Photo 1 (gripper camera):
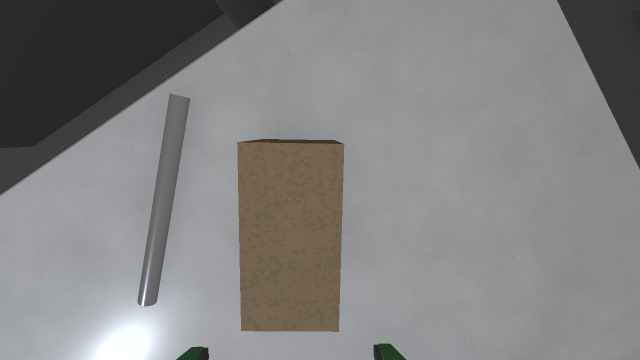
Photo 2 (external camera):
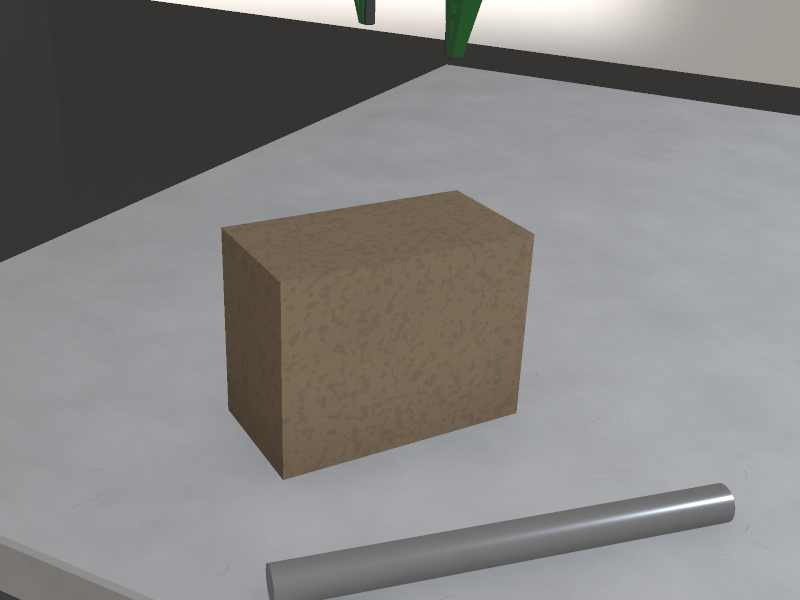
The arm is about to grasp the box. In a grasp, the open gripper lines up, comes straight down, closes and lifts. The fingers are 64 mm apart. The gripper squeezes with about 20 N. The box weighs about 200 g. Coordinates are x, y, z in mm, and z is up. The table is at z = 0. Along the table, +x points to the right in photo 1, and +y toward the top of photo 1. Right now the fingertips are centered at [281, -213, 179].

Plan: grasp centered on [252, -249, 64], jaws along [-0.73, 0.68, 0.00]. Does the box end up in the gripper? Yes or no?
No
